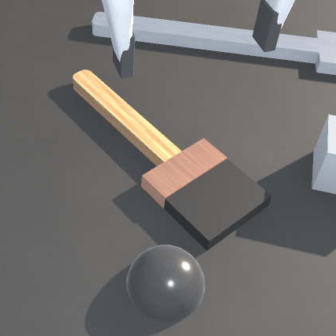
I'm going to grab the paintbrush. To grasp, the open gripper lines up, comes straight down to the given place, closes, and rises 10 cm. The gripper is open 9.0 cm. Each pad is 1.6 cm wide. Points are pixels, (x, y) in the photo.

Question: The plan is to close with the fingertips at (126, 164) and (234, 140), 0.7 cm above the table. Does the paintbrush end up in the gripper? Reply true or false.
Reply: true
